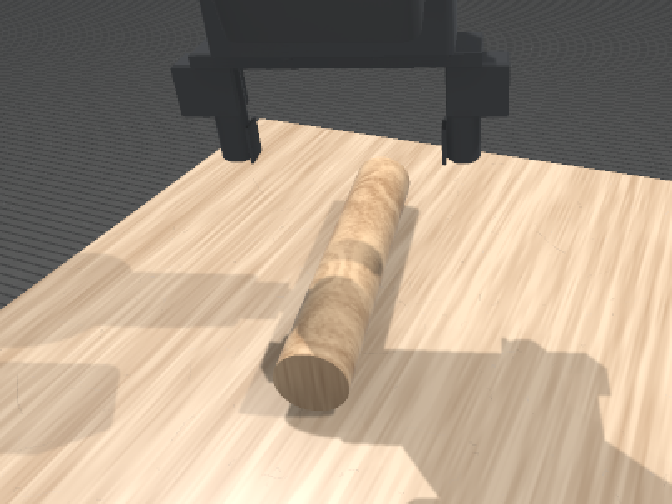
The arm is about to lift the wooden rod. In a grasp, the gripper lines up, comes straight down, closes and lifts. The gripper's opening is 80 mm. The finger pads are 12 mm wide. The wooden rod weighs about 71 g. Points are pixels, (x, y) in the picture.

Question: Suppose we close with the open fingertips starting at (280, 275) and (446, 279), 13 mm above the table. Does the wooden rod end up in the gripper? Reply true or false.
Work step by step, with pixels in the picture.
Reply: Way in: clear.
The fingers overlap it by 18 mm from their tips.
Width at the pads: 30 mm
Once gripped, the pads press on it head-on.
Weight: about 71 g
Center of mass: (354, 262), 8 mm horizontally from the middle of where it's gripped
The pads can hold that.
Answer: true
